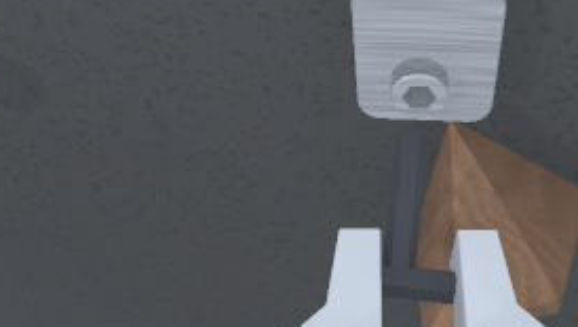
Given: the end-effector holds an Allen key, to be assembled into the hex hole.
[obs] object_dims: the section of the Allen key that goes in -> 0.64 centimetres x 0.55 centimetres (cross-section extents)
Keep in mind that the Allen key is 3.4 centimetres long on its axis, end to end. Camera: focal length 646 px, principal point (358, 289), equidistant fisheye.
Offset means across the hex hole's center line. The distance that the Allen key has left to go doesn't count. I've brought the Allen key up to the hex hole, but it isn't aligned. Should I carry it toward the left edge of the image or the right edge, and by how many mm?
The right edge, 1.2 mm

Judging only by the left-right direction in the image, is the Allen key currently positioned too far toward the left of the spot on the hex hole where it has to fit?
Yes

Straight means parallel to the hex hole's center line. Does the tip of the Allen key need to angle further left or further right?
Further left

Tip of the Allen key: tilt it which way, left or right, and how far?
3° to the left

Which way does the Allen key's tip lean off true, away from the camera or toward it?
Toward

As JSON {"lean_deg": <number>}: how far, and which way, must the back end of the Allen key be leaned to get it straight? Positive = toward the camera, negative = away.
{"lean_deg": 17}

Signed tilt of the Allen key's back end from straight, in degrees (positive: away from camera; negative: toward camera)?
+17°

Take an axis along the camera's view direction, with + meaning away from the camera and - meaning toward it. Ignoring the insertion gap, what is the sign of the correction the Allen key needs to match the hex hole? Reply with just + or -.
-
